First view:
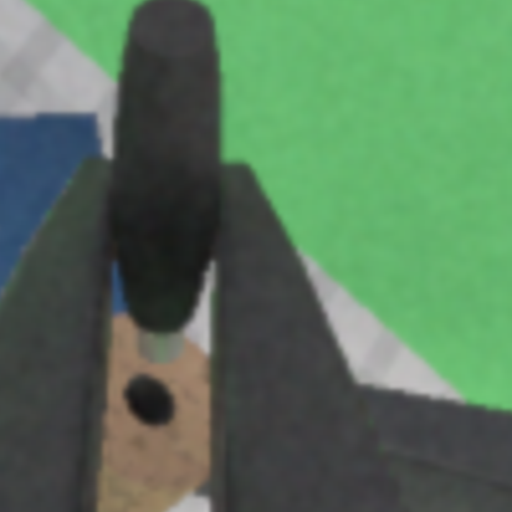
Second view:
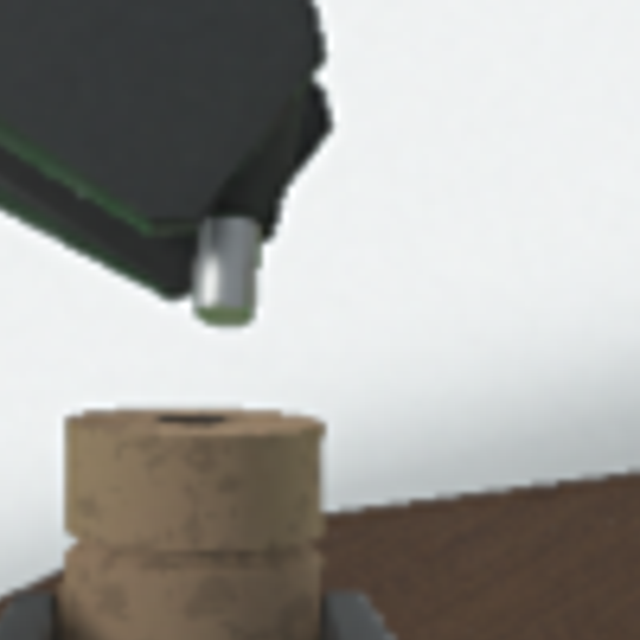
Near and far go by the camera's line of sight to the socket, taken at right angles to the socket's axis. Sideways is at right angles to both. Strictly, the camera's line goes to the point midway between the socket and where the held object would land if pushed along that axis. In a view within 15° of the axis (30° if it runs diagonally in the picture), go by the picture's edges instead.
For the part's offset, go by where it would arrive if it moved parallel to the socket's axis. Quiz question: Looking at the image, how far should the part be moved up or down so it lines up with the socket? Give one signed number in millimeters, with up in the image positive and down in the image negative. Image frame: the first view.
-3 mm

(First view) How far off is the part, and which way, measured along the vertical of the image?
3 mm toward the top

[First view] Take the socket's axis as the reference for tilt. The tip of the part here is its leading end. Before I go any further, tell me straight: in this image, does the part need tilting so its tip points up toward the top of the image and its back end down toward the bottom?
Yes

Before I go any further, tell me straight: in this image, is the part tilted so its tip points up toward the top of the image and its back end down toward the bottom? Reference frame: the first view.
No

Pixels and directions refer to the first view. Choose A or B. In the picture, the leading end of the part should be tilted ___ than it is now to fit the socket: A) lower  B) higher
B

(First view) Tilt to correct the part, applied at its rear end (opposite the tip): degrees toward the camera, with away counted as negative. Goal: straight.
-16°

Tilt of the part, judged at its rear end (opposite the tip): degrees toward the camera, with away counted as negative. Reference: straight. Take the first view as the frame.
16°

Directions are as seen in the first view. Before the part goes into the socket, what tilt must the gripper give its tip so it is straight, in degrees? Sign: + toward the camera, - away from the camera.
+16°
